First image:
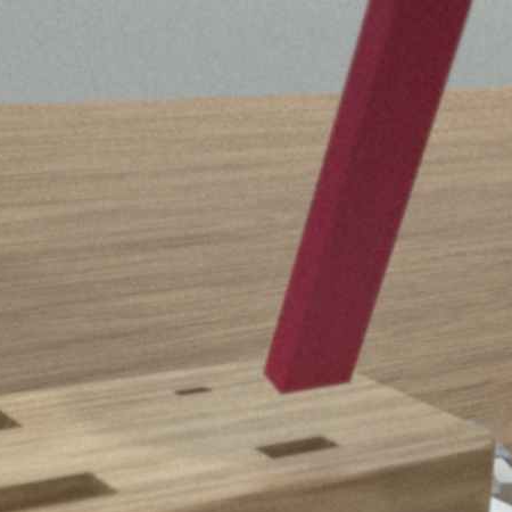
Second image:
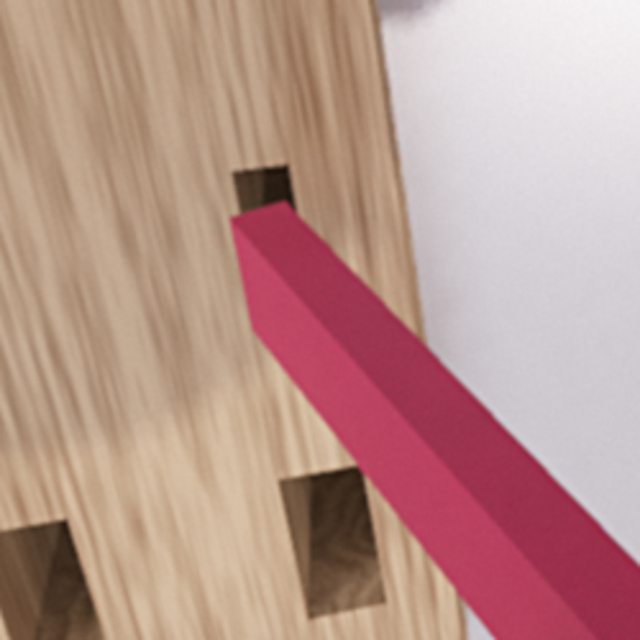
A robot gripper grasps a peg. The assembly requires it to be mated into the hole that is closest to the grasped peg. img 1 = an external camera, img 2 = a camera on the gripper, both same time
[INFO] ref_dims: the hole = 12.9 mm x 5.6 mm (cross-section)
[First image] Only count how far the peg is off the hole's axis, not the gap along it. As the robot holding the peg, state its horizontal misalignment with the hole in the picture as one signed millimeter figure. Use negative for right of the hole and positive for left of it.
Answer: -0.6 mm
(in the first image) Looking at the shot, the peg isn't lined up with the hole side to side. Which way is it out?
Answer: Right
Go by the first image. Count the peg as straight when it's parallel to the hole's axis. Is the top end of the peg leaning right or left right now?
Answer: Right
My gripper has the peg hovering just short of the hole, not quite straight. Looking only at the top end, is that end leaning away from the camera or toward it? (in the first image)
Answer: Toward the camera.
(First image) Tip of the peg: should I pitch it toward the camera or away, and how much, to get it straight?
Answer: Toward, 18.7°
